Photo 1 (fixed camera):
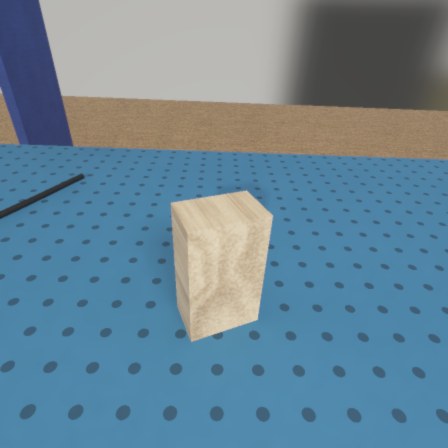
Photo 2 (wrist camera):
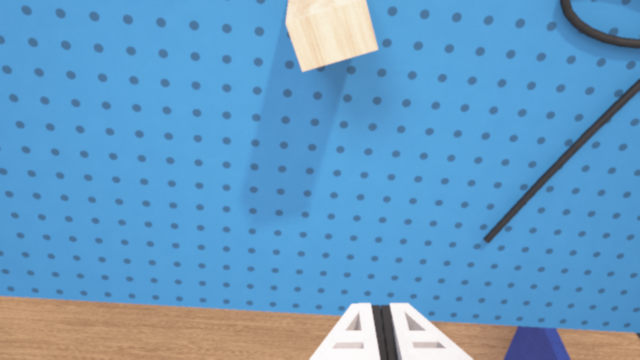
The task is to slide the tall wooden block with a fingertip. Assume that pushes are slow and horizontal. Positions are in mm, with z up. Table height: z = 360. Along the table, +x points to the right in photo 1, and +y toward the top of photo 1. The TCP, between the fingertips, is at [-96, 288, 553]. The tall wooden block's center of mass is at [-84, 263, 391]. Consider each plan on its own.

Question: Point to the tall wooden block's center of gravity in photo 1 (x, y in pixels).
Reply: [218, 267]

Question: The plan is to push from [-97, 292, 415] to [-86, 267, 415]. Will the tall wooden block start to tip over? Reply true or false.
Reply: true

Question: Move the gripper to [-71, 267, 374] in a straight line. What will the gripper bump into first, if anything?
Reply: The tall wooden block

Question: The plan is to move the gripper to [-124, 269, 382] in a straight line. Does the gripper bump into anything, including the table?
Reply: Yes
